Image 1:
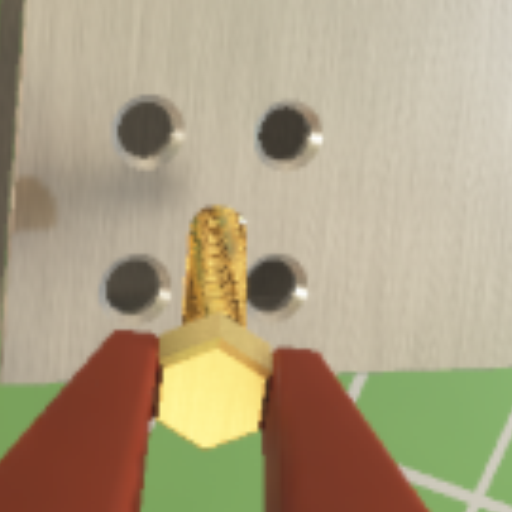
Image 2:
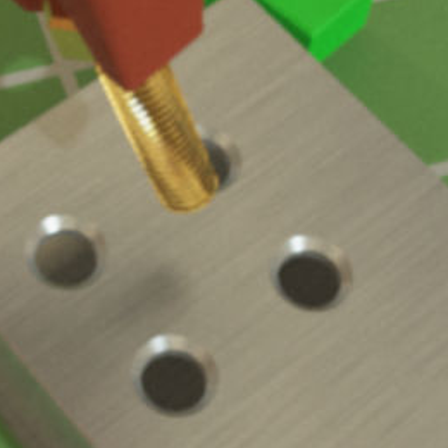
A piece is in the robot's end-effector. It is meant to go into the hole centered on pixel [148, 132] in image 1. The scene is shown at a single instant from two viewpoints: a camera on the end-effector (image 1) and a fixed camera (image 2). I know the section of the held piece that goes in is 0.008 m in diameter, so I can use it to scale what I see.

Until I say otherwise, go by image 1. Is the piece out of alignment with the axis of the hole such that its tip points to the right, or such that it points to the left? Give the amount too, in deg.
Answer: Right, 18°

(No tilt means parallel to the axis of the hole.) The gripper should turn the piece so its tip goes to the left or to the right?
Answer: So the tip goes to the left.

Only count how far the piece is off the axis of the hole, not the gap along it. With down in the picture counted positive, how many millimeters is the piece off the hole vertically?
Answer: 11.5 mm

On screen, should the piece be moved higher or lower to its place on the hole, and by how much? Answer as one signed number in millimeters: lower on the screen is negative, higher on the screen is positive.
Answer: +11.5 mm

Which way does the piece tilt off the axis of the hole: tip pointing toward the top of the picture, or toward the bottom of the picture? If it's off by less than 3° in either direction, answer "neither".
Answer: Up
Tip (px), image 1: (217, 230)
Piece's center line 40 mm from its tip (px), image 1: (211, 397)
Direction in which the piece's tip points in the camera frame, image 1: [0.00, -0.31, 0.95]
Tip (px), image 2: (188, 189)
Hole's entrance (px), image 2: (201, 159)
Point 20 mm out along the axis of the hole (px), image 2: (219, 78)
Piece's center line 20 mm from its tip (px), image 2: (145, 93)
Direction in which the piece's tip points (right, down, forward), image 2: [0.32, 0.62, 0.71]
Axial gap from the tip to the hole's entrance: 13.5 mm
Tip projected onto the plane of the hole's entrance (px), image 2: (176, 240)
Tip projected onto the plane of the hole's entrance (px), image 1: (190, 205)
